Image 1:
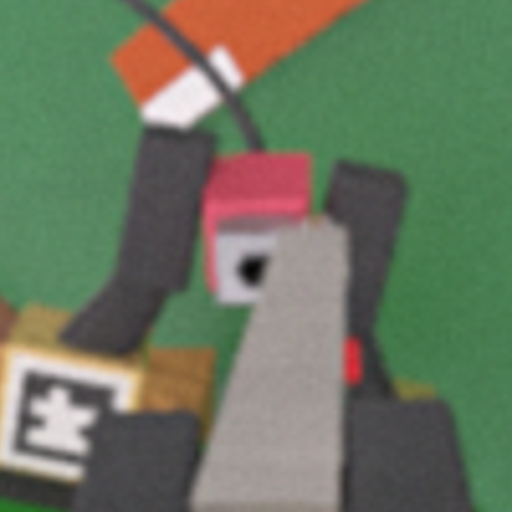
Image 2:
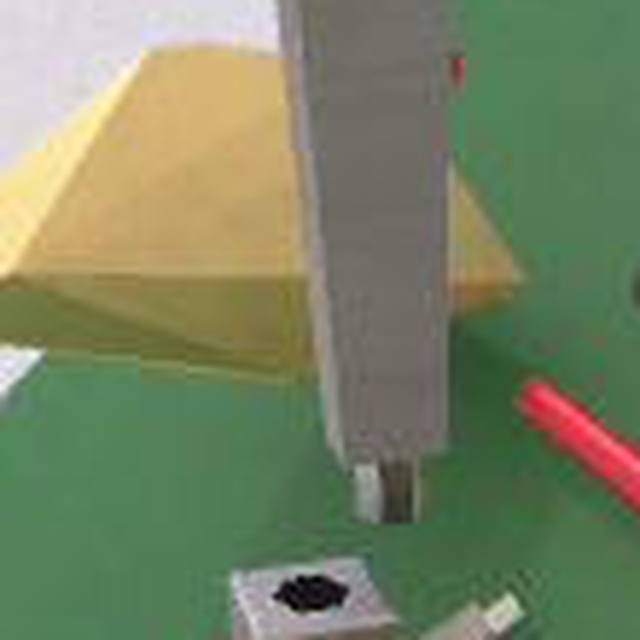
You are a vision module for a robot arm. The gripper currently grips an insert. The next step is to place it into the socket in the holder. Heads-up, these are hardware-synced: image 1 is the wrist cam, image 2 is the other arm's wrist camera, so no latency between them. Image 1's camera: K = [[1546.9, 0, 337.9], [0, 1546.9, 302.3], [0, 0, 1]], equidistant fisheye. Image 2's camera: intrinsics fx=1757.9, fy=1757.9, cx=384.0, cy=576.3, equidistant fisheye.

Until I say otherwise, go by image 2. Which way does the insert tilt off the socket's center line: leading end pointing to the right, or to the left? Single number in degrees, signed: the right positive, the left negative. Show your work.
Leading end at [390, 511]
30 mm back along its center line: [365, 84]
If it were straight, that would be at [394, 82]
The difference has a component of 28.7 px to the left
At about 16.31 px/mm, that's 28.7 / 16.31 = 1.8 mm
Its rear end leans asin(1.8 / 30) = 3° that way, so its leading end points to the right
Final answer: 3
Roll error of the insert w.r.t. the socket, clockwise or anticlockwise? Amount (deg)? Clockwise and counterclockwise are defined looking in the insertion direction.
Unclear from this view: probably between 12° clockwise and 22° anticlockwise. I'd look again from closer, or from another side.
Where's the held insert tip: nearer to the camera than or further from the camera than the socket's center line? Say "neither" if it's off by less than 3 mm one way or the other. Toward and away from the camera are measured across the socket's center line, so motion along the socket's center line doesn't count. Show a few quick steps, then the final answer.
Image 2: leading end at [390, 511], socket at [311, 593]
Image 1: leading end at [316, 231], socket at [256, 270]
Let g be the gap along the axis, d the offset away from image 2's camera, and s the offset to the right in image 2
s ≈ 5.3 mm
In image 2 it looks 5.5 mm out along the axis: 0.86 g + 0.51 d - 0.01 s = 5.5
In image 1 it looks -4.9 mm out along the axis: 0.41 g - 0.9 d + 0.13 s = -4.9
Solving: g = 2.2 mm, d = 7.2 mm
Final answer: further
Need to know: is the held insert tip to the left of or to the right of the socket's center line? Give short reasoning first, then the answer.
Leading end at [390, 511], socket at [311, 593]
Gap along the axis ≈ 2.2 mm
Pushed straight in, it lands at [390, 539]
Its miss has a component of 78.8 px to the right
Scale that way ≈ 14.86 px/mm
Offset = 78.8 / 14.86 = 5.3 mm
Final answer: right
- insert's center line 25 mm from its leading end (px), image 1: [300, 331]
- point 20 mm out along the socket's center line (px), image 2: [307, 308]
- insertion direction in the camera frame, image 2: [-0.01, 0.86, 0.50]
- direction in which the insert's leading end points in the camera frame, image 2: [0.05, 0.85, 0.52]
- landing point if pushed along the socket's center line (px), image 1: [316, 223]
